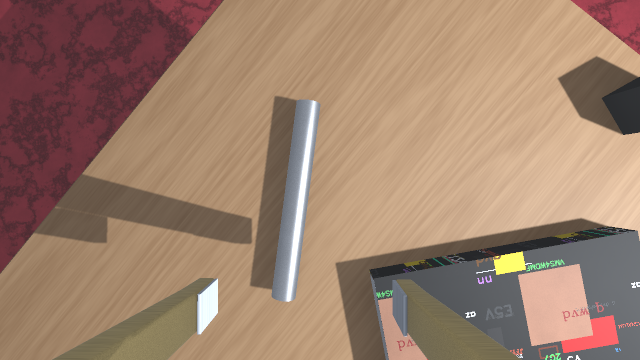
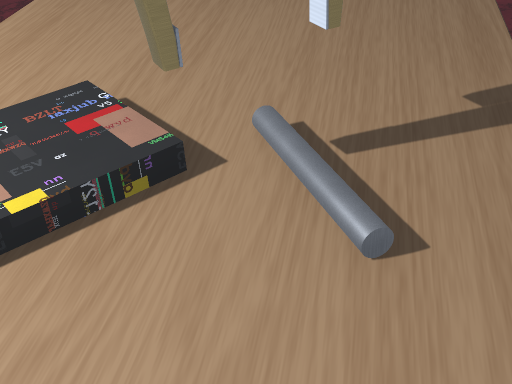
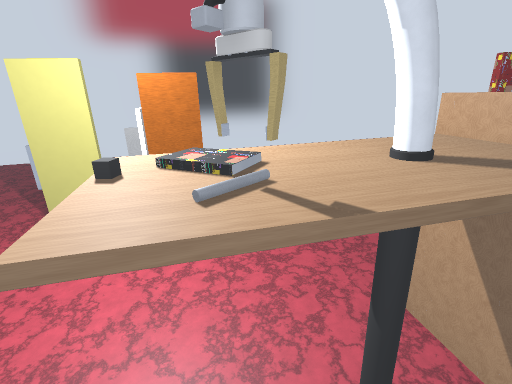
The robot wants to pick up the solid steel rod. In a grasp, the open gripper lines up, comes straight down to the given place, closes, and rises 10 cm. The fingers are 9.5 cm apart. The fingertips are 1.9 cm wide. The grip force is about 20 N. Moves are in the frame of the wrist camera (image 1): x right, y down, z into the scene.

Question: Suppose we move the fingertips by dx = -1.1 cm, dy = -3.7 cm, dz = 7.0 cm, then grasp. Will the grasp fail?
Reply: No

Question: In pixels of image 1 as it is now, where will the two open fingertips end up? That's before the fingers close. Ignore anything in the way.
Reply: (236, 213) and (355, 213)

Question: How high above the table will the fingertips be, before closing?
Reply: 0.8 cm

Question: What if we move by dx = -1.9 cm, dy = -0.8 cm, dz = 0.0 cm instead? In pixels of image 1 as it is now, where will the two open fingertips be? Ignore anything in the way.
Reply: (183, 281) and (357, 283)

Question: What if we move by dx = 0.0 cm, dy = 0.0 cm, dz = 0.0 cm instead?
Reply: (218, 296) and (392, 297)

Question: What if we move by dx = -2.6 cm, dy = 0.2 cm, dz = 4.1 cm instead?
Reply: (201, 274) and (339, 275)

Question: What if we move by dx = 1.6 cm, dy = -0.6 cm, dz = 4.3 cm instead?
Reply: (263, 261) and (399, 262)

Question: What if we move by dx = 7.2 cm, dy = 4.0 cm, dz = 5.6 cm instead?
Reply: (342, 318) and (470, 319)

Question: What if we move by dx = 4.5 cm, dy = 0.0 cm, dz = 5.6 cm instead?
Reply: (305, 265) and (433, 265)

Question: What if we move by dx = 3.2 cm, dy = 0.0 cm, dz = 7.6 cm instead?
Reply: (290, 257) and (407, 258)

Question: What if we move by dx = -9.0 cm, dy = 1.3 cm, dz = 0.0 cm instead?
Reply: (53, 318) and (226, 320)
